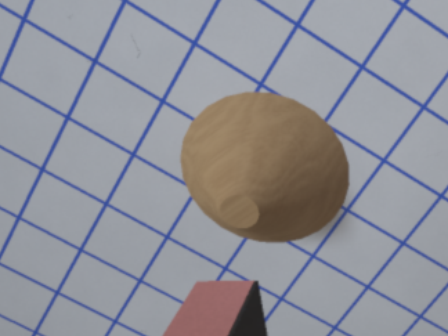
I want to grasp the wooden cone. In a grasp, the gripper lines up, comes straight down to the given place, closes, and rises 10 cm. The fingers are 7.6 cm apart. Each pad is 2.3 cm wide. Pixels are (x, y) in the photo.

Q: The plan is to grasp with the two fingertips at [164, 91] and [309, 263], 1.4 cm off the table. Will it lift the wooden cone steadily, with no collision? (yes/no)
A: no
